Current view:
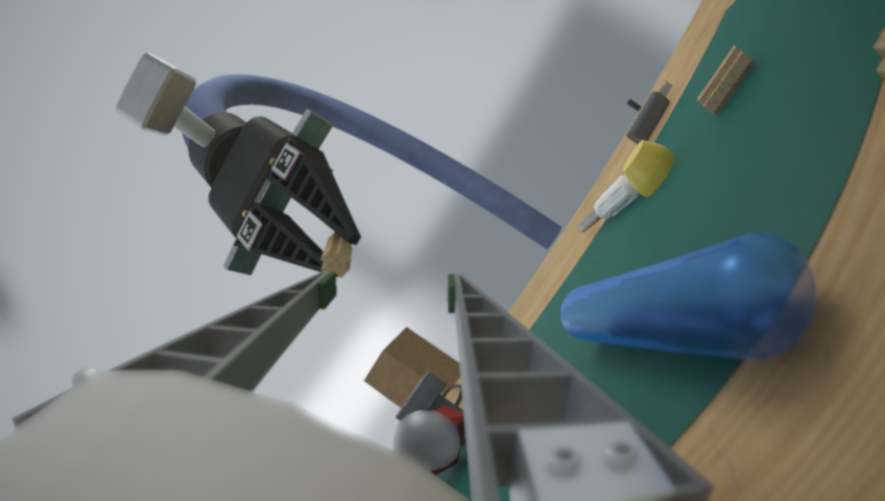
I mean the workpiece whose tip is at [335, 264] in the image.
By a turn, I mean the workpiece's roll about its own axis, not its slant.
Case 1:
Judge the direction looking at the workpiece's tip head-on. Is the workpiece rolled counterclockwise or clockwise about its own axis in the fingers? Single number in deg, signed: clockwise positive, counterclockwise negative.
+15.3
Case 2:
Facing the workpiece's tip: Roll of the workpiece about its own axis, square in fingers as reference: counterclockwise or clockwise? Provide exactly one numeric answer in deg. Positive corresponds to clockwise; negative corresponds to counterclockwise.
+15.3
